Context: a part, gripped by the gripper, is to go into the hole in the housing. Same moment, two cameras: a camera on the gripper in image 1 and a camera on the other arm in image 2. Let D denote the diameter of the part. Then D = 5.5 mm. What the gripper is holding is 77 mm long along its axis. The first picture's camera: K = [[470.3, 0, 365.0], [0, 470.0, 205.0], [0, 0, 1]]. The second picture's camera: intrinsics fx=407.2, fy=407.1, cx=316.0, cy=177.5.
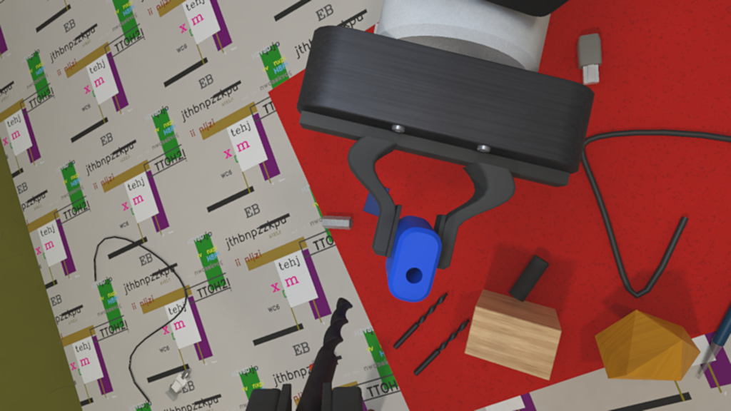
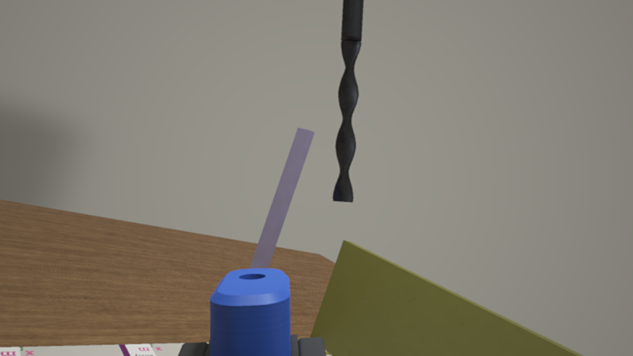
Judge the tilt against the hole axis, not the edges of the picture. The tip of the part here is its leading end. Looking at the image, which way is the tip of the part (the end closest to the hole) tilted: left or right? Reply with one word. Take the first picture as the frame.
right
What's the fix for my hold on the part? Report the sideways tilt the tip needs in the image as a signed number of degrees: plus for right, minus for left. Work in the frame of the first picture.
-3°
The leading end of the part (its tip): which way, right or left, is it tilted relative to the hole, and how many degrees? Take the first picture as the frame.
Right, 3°
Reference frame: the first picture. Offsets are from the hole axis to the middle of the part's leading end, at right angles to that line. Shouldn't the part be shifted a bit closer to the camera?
Yes
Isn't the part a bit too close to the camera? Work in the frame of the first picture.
No
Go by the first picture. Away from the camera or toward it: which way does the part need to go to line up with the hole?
toward
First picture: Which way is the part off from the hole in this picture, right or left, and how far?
Left, 25.1 mm
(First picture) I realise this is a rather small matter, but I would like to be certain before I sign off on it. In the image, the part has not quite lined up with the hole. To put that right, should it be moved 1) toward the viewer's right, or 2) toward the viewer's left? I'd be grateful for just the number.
1
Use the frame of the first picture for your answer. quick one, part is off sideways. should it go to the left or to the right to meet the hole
to the right
